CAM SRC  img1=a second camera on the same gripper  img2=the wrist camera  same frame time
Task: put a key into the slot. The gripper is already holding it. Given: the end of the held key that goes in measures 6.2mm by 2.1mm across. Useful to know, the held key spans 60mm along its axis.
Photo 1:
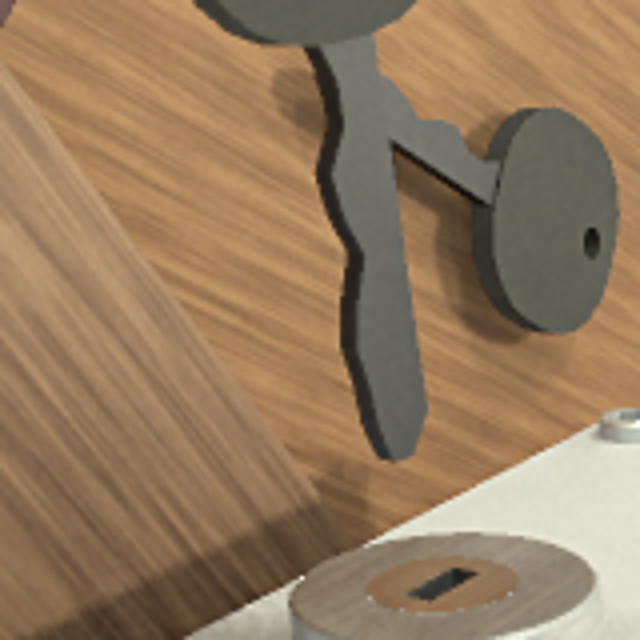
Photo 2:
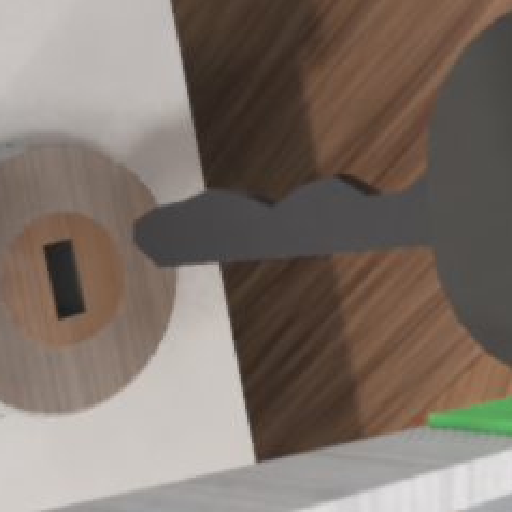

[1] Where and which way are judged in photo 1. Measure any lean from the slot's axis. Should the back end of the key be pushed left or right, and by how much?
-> Right, 2°
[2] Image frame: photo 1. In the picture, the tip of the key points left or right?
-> right
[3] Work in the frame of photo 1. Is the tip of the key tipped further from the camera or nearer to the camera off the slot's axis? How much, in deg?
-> further, 2°
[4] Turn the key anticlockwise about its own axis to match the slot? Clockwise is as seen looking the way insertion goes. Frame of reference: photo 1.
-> yes
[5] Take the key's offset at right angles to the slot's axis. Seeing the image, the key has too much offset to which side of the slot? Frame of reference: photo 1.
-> The left
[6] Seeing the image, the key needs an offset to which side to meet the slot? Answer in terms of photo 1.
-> The right
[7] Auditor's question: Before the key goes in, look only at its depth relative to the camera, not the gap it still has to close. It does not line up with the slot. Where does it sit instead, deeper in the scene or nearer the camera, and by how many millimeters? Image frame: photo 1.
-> Nearer the camera, 3.2 mm
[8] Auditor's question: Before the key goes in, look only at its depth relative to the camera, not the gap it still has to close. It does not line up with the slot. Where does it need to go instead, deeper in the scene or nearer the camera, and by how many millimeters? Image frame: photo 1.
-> Deeper in the scene, 3.2 mm
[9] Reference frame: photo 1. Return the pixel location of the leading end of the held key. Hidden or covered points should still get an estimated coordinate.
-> (395, 457)
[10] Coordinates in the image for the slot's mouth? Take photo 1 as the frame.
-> (441, 584)
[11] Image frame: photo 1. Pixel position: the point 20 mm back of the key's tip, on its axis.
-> (359, 210)
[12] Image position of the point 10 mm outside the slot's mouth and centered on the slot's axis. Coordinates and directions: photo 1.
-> (428, 464)
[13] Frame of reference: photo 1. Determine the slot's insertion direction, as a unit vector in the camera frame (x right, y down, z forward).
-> [0.13, 0.99, 0.10]
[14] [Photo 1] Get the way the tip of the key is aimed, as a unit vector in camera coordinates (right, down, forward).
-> [0.16, 0.98, 0.13]
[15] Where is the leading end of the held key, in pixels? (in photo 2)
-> (144, 232)
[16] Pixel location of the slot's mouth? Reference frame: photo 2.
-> (64, 279)
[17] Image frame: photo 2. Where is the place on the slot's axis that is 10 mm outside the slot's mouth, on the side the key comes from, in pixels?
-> (139, 278)
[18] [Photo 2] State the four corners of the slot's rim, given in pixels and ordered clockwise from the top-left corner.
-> (42, 245), (71, 238), (85, 312), (57, 320)
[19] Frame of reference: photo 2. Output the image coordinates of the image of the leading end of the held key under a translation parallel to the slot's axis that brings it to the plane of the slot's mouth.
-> (55, 235)
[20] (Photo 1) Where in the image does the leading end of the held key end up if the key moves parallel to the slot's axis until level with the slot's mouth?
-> (412, 601)
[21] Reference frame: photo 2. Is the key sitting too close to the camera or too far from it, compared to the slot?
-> Too close
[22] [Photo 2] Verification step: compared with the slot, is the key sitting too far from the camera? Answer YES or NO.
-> NO
